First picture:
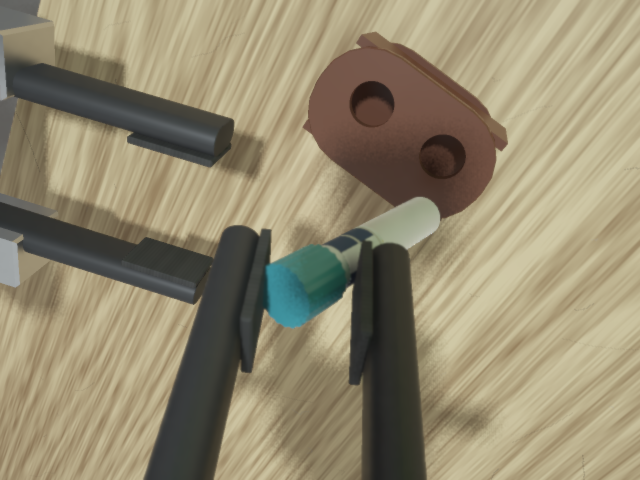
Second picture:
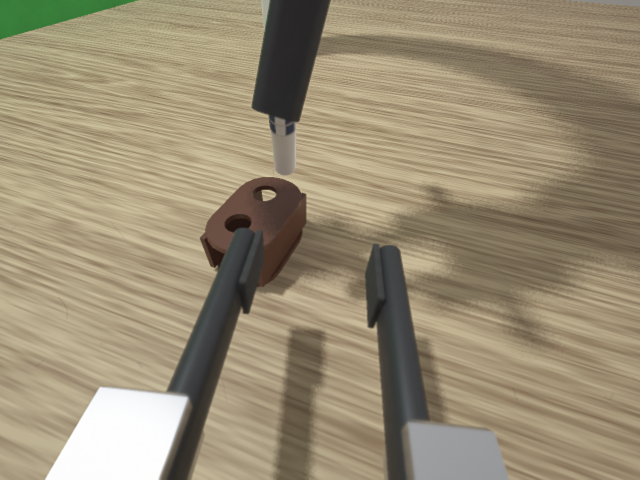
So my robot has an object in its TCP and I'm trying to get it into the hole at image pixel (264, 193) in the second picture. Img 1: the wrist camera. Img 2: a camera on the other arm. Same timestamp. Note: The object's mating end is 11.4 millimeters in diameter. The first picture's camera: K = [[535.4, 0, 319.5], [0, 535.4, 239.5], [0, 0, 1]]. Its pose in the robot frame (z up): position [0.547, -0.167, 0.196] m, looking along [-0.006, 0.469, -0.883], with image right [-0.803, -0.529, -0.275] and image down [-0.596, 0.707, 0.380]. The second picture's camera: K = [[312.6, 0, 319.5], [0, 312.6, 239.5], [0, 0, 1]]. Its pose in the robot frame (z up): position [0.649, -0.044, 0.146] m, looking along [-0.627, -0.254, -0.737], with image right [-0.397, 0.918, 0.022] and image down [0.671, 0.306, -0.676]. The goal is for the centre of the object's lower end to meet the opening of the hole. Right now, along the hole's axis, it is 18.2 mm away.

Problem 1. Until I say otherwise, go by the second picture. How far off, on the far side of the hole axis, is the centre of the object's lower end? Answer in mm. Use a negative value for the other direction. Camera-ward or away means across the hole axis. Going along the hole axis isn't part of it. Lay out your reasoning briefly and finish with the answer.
The second picture: leading end at [285, 167], hole at [264, 193]
The first picture: leading end at [423, 215], hole at [442, 157]
Let g be the gap along the axis, d the offset away from the second picture's camera, and s the offset to the right in the second picture
s ≈ 12.8 mm
In the second picture it looks 12.3 mm out along the axis: 0.78 g + 0.62 d - 0.03 s = 12.3
In the first picture it looks -0.3 mm across the axis (right is positive): 0.98 d + 0.18 s = -0.3
Solving: g = 18.4 mm, d = -2.7 mm
=> -2.7
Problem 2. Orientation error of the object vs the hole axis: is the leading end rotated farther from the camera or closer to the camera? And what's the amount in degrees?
Farther, 22°
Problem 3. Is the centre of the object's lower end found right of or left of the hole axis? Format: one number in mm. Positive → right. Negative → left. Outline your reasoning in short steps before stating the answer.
Leading end at [285, 167], hole at [264, 193]
Gap along the axis ≈ 18.2 mm
Pushed straight in, it lands at [287, 194]
Its miss has a component of 22.4 px right
Scale that way ≈ 1.75 px/mm
Offset = 22.4 / 1.75 = 12.8 mm
=> +12.8
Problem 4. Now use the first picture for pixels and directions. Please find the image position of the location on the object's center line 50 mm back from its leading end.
[317, 276]
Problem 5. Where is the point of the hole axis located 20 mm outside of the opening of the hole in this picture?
[436, 174]
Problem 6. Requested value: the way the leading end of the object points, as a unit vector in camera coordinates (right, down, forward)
[0.61, -0.30, 0.73]
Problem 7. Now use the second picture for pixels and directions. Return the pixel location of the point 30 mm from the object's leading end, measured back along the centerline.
[282, 128]
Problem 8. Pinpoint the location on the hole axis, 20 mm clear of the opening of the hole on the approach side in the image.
[260, 163]
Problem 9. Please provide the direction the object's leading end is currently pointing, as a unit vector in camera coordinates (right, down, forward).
[-0.07, 0.36, 0.93]
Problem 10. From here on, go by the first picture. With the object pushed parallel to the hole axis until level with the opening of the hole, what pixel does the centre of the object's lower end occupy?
[429, 195]
